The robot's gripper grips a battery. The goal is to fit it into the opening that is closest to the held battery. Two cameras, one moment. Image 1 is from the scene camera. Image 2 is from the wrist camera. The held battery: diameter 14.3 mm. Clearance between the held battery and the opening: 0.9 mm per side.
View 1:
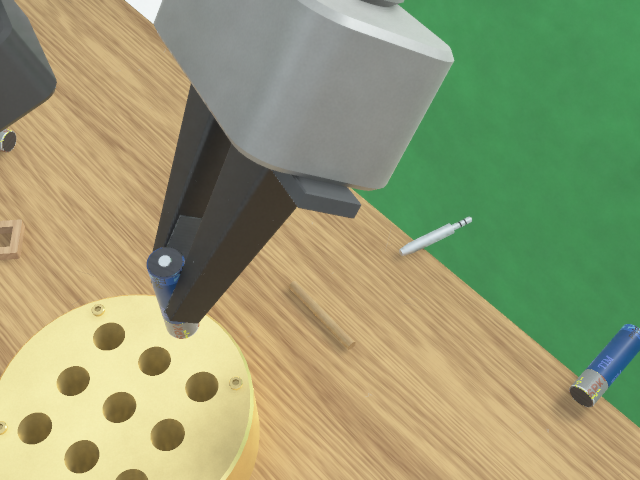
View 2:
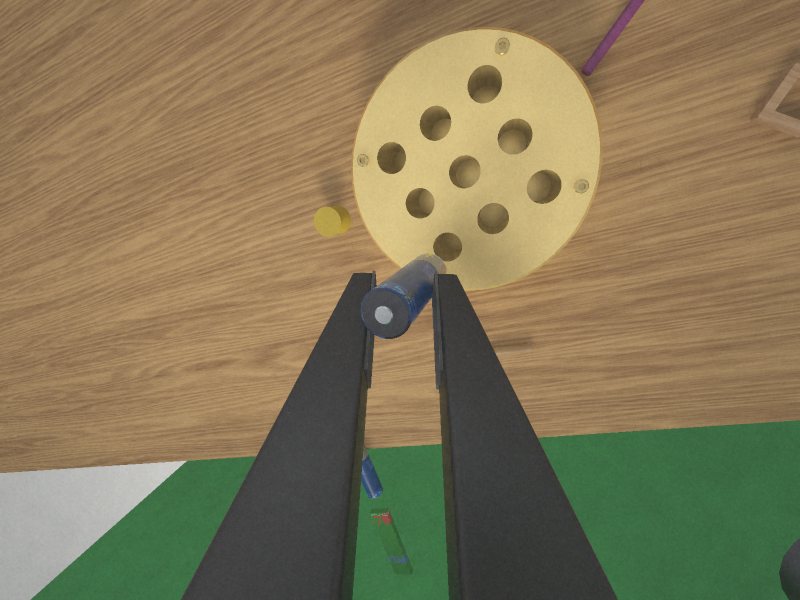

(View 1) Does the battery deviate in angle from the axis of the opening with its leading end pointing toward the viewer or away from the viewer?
Away
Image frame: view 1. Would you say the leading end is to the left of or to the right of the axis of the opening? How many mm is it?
Left, 0.2 mm
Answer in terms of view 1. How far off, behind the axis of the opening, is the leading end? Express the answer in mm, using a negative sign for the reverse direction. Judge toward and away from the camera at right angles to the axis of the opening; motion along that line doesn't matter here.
0.3
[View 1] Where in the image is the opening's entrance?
(201, 386)
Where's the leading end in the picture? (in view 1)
(182, 324)
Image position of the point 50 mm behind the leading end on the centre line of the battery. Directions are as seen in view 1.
(165, 262)
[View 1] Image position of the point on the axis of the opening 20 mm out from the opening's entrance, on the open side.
(196, 367)
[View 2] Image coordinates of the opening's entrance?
(447, 247)
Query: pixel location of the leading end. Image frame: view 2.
(428, 271)
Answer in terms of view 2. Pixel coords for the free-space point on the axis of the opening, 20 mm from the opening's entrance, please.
(442, 253)
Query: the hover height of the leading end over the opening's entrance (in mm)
58.9 mm
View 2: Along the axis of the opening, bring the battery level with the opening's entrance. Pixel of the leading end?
(448, 246)
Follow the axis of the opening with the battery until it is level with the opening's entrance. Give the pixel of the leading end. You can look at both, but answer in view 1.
(201, 386)
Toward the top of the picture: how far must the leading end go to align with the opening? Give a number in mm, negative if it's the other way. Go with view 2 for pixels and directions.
-0.1
